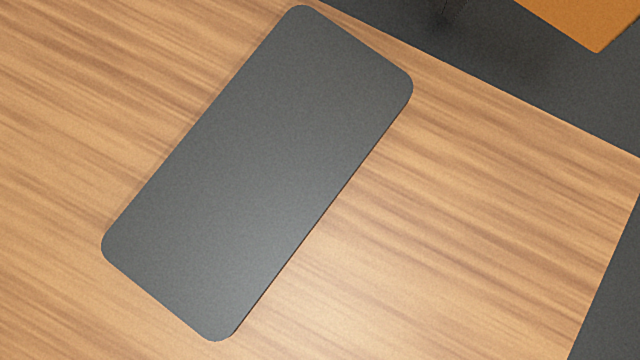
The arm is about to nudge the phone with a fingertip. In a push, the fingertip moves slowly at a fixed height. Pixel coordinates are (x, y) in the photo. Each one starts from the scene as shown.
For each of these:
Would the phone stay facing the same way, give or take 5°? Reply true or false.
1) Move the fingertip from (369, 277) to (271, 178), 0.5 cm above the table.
true
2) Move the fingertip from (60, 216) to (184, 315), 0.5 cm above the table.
false
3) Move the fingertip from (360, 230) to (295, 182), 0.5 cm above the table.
true
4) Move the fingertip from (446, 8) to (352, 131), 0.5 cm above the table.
false
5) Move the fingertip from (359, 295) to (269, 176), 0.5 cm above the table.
true
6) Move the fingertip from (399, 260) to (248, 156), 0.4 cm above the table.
true
